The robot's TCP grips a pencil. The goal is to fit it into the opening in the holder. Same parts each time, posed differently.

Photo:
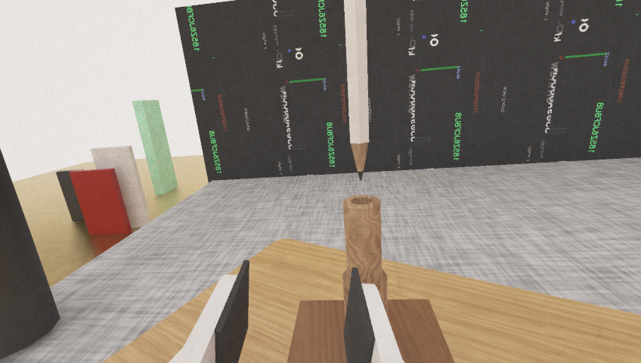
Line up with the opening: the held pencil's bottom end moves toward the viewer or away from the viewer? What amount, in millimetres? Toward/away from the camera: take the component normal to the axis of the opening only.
Away, 4 mm

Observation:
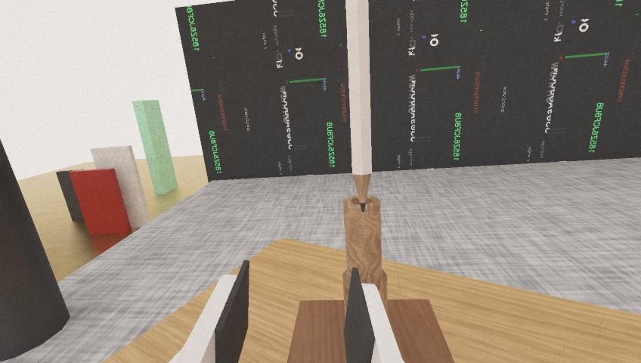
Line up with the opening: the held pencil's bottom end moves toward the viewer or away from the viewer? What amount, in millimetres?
Away, 11 mm

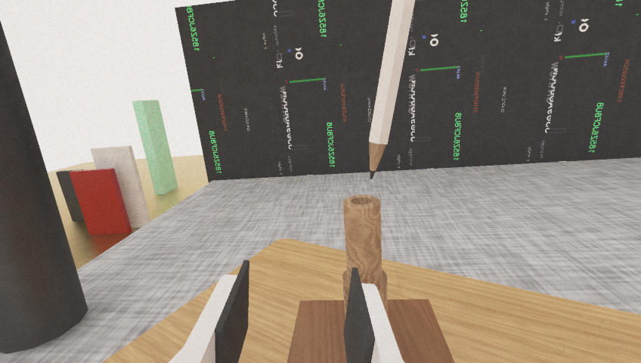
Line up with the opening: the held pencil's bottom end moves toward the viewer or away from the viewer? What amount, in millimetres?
Away, 1 mm

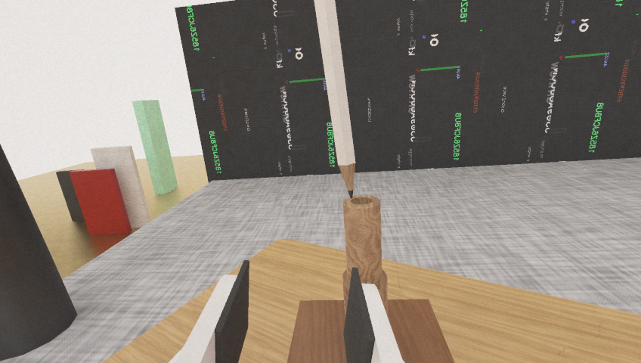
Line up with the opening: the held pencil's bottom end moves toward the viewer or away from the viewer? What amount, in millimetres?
Away, 1 mm

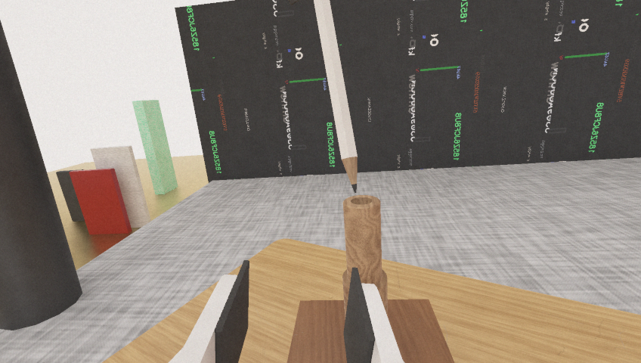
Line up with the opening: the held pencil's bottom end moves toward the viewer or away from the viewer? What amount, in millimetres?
Toward, 5 mm

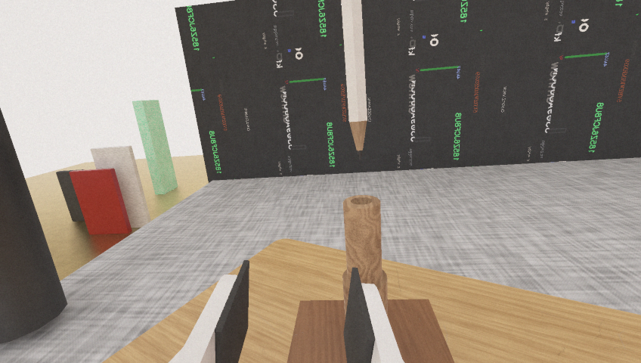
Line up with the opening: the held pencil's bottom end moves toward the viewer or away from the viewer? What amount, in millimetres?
0 mm

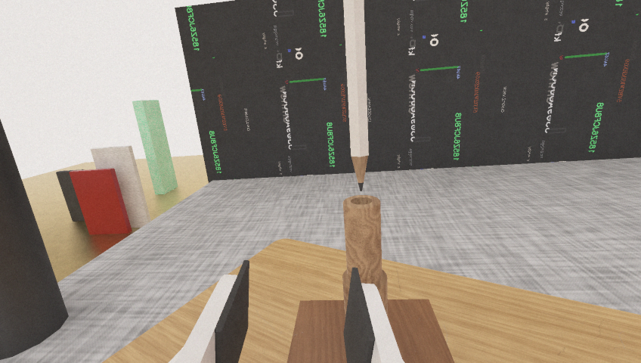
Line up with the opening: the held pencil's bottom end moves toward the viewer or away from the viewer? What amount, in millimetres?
0 mm

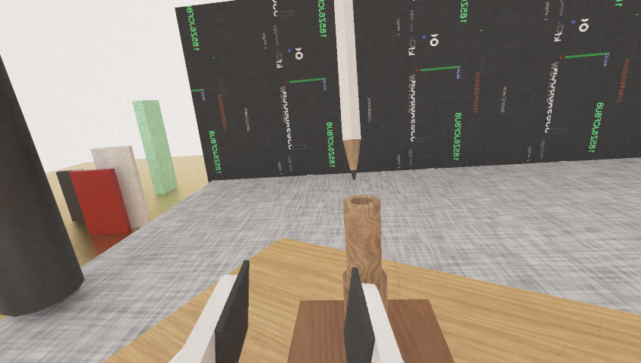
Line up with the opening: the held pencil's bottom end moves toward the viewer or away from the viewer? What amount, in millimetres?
Away, 6 mm
